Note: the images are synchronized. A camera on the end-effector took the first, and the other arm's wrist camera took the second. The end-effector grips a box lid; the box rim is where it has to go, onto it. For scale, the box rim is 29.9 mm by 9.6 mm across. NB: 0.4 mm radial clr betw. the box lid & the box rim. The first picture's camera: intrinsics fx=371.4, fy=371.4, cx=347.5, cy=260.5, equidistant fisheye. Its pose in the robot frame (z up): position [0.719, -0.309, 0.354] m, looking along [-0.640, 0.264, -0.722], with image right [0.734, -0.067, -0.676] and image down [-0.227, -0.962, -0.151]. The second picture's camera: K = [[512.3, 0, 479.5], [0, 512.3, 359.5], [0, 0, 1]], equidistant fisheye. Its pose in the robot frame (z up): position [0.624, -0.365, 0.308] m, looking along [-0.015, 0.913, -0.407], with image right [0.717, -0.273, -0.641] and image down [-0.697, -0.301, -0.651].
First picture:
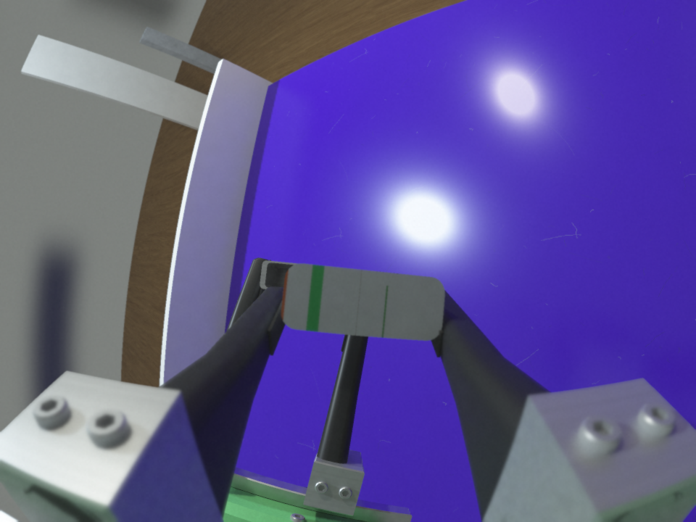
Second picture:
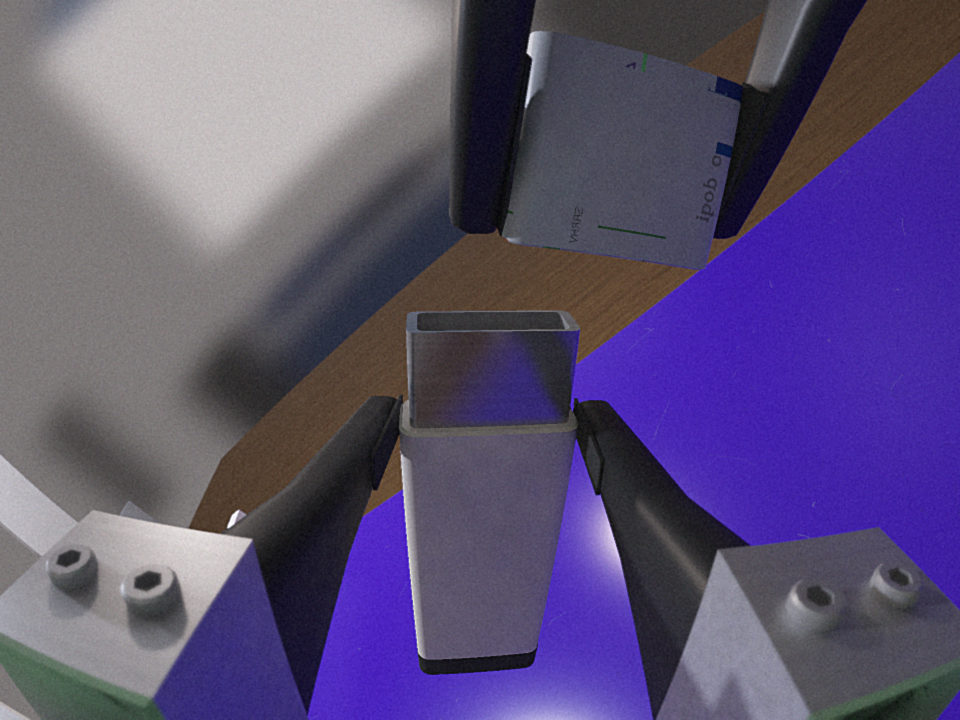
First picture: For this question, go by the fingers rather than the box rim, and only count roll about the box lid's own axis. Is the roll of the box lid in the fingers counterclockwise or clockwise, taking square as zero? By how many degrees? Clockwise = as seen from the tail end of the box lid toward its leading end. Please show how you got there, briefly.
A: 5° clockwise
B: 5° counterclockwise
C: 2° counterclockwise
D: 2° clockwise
Across its leading end, its midline runs from [349, 326] to [353, 279]
Square in the fingers, that would run from [351, 326] to [351, 279]
So it's rolled about 5° clockwise
Answer: A
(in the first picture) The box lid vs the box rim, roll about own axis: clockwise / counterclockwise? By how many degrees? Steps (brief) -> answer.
Across its leading end, its midline runs from [349, 326] to [353, 279]
Matched to the box rim, that would run from [349, 326] to [353, 279]
So it's rolled about 0°
Answer: 0°
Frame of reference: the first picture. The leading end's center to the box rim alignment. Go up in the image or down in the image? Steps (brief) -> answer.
Leading end at [351, 303], box rim at [304, 278]
Gap along the axis ≈ 15.3 mm
Pushed straight on, it lands at [351, 303]
Its miss has a component of 24.8 px down in the image
Scale that way ≈ 3.05 px/mm
Offset = 24.8 / 3.05 = 8.1 mm
Answer: Up
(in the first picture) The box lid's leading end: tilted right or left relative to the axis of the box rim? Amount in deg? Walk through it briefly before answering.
Leading end at [351, 303]
30 mm back along its center line: [365, 303]
If it were straight, that would be at [351, 301]
The difference has a component of 14.2 px right
At about 4.88 px/mm, that's 14.2 / 4.88 = 2.9 mm
Its tail end leans asin(2.9 / 30) = 6° that way, so its leading end points left
Answer: 6° left
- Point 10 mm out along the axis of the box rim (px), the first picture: [300, 276]
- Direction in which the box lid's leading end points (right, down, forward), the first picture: [-0.08, 0.11, 0.99]
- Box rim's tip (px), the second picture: [492, 320]
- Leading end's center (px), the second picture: [603, 246]
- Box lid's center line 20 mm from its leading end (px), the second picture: [625, 123]
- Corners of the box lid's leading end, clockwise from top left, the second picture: [493, 224], [675, 250], [712, 273], [505, 243]
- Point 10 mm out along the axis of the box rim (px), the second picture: [494, 265]
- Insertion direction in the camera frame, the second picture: [-0.03, 0.90, 0.44]
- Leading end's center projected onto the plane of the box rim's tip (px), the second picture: [592, 334]
